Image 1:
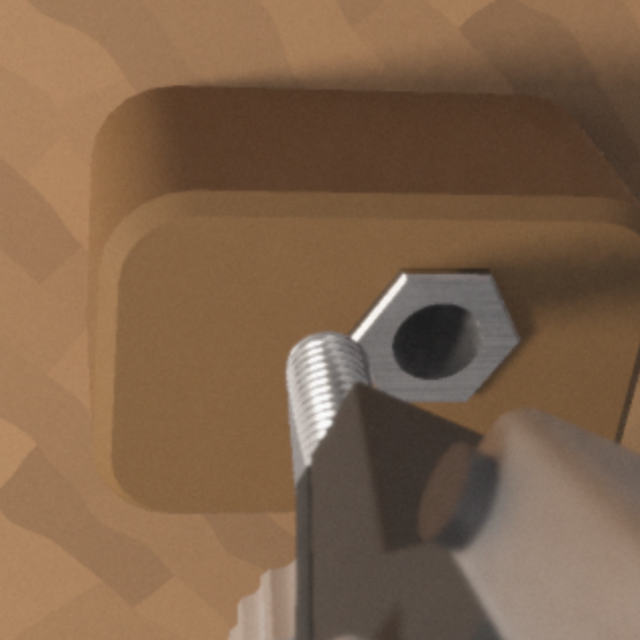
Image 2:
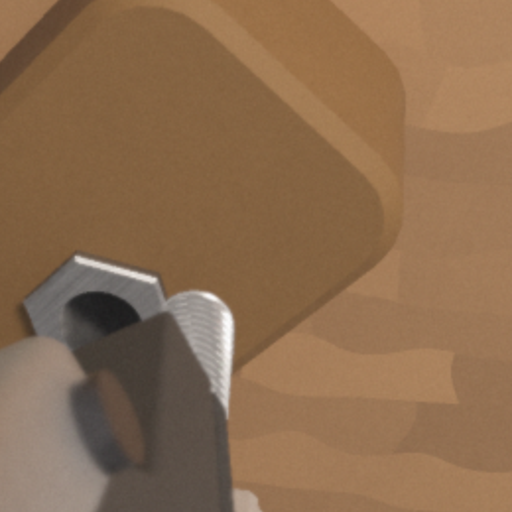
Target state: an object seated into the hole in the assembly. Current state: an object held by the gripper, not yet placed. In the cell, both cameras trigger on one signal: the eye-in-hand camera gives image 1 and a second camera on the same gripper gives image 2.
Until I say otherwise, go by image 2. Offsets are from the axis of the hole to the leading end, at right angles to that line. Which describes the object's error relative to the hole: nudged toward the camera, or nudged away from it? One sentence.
It's nudged toward the camera.
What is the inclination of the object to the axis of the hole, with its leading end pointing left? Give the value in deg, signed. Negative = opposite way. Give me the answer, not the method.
3
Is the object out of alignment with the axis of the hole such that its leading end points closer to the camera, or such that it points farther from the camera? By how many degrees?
farther, 5°
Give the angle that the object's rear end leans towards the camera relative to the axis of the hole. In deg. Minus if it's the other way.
5
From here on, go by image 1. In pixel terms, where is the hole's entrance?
(437, 342)
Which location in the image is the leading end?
(327, 364)
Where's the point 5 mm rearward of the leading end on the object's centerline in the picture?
(331, 394)
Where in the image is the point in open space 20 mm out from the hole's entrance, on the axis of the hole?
(489, 462)
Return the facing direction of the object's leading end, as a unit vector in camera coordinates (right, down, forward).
[-0.01, -0.51, 0.86]
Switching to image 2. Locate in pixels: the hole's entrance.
(101, 327)
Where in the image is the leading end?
(194, 323)
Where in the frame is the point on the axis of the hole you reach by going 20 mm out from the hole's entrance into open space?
(61, 444)
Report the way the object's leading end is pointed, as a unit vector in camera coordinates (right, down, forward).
[0.14, -0.44, 0.89]
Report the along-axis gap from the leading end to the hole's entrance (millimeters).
9 mm
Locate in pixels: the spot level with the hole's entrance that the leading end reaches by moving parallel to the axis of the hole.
(206, 276)
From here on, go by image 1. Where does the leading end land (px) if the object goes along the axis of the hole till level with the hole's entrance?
(312, 315)
